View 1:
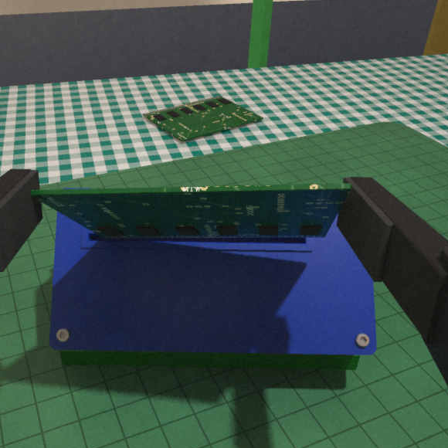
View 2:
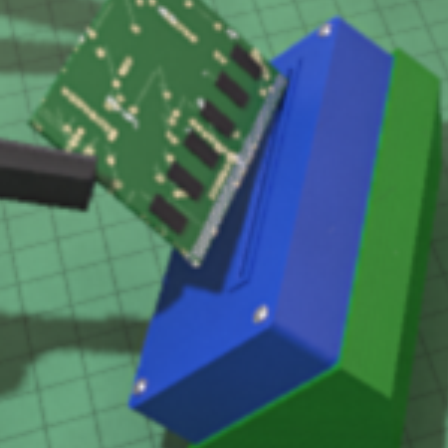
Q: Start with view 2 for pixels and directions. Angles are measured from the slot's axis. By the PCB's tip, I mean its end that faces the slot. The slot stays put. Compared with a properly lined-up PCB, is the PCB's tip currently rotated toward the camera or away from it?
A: The tip is rotated 6° toward the camera.

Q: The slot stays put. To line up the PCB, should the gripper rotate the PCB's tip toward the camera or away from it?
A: Rotate the tip 6° away from the camera.

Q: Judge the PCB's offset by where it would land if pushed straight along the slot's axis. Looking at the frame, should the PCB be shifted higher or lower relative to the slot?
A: Higher

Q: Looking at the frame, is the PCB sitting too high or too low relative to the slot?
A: Too low

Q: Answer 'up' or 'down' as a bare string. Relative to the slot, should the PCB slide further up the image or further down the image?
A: up

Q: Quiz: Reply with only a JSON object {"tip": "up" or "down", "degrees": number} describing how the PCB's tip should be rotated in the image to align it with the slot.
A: {"tip": "up", "degrees": 7}

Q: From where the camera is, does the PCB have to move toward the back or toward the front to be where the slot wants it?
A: back

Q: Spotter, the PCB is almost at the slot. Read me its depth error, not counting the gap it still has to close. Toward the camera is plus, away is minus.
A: +3.3 mm

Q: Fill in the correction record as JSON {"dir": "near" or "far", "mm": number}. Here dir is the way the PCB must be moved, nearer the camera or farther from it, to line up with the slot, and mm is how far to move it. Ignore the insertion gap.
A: {"dir": "far", "mm": 3.3}
